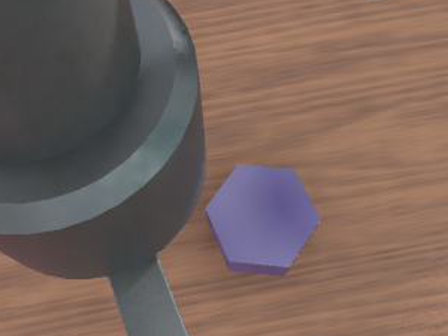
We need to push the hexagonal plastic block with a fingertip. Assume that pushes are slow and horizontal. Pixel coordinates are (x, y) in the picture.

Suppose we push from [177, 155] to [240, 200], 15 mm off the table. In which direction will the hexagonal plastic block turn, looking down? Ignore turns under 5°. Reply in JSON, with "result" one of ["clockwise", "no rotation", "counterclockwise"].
{"result": "no rotation"}
